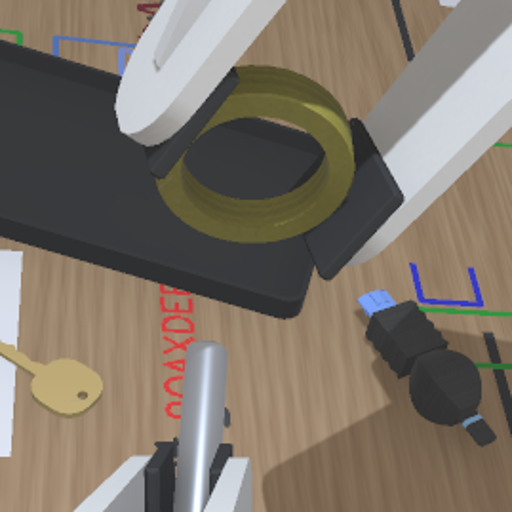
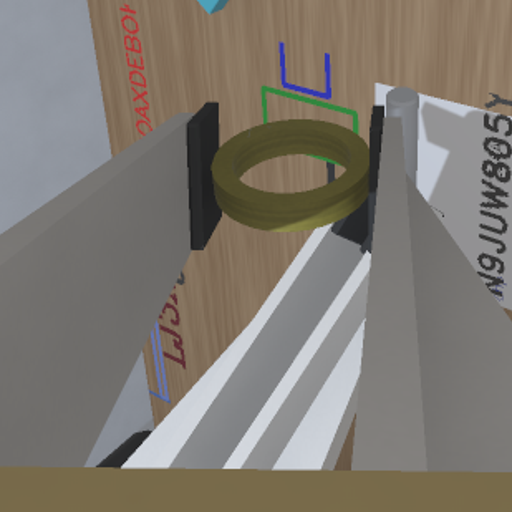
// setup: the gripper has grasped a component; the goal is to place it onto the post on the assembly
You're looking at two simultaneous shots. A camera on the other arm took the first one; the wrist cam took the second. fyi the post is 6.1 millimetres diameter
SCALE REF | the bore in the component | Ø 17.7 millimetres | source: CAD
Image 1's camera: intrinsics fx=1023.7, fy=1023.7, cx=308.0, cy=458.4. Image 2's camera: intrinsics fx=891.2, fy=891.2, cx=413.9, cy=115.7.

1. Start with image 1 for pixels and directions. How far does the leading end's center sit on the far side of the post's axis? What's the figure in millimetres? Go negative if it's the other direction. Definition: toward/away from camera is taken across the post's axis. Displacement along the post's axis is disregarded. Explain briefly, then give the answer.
Image 1: leading end at (255, 175), post at (207, 349)
Image 2: leading end at (294, 185), post at (402, 94)
Let g be the gap along the axis, d the offset away from image 1's camera, and s the offset to the right in image 1
s ≈ 4.8 mm
In image 1 it looks 20.9 mm out along the axis: 0.84 g - 0.54 d + 0.01 s = 20.9
In image 2 it looks -14.1 mm out along the axis: 0.82 g + 0.45 d - 0.34 s = -14.1
Solving: g = 3.2 mm, d = -33.6 mm
Answer: -33.6
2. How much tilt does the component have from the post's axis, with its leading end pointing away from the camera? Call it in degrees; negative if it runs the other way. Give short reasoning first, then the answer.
Leading end at (255, 175)
10 mm back along its center line: (252, 117)
If it were straight, that would be at (258, 113)
The difference has a component of 4.3 px away from the camera
At about 6.07 px/mm, that's 4.3 / 6.07 = 0.7 mm
Its rear end leans asin(0.7 / 10) = 4° that way, so its leading end points towards the camera
Answer: -4
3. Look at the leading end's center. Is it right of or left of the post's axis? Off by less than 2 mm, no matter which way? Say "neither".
right
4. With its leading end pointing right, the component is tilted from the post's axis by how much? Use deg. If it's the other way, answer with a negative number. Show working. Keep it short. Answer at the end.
Leading end at (255, 175)
10 mm back along its center line: (252, 117)
If it were straight, that would be at (258, 113)
The difference has a component of 6.3 px left
At about 8.14 px/mm, that's 6.3 / 8.14 = 0.8 mm
Its rear end leans asin(0.8 / 10) = 5° that way, so its leading end points right
Answer: 5
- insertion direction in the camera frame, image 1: [-0.02, 0.89, -0.45]
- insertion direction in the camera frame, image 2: [-0.02, 0.81, 0.59]
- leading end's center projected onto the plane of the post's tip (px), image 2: (295, 202)
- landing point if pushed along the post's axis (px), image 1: (254, 197)
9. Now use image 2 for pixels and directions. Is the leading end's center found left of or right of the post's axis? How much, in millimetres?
left, 18.4 mm
